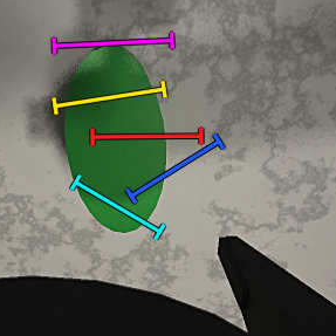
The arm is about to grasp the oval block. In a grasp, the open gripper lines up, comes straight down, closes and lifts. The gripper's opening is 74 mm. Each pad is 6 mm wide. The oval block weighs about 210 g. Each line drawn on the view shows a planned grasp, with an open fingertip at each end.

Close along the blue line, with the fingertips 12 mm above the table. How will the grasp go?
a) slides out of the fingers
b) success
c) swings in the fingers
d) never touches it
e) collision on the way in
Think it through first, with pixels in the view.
Open fingertips: (131, 196) and (219, 141)
Way in: a finger hits the oval block at (128, 215).
Answer: e
